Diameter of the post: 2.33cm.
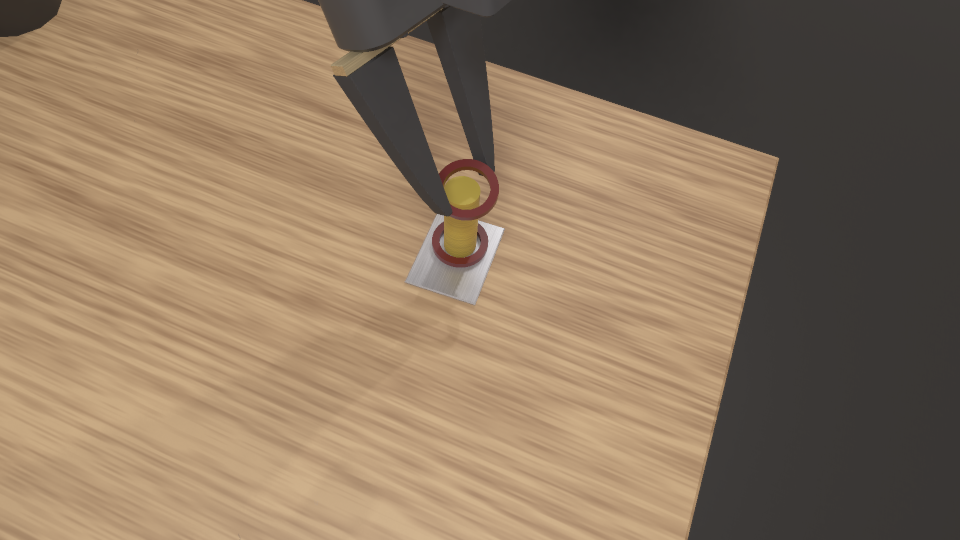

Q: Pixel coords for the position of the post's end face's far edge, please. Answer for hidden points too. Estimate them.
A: (462, 176)
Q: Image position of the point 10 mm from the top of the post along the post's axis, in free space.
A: (462, 180)
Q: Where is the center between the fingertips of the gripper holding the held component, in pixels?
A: (466, 193)
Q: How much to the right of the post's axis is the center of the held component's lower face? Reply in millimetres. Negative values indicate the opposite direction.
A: 3.0
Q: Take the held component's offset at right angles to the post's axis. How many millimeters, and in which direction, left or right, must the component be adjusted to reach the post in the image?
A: 3.0 mm, left
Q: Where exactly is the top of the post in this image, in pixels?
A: (462, 190)
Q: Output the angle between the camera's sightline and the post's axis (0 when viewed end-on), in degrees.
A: 38.1°
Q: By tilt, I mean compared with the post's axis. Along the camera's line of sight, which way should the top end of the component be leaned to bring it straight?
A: Away from the camera
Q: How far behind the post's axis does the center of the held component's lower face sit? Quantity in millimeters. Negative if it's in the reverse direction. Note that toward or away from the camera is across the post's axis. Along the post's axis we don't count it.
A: -5.4
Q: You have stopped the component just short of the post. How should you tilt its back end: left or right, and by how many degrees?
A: Right, 3.3°
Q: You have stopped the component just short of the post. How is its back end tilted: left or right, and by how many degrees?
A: Left, 3.3°
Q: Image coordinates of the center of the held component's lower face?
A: (466, 191)
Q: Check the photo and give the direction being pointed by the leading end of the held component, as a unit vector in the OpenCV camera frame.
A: [0.02, 0.32, 0.95]
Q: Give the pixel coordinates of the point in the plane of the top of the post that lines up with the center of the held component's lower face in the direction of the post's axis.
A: (466, 197)
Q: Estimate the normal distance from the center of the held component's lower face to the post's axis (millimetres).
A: 6.1 mm
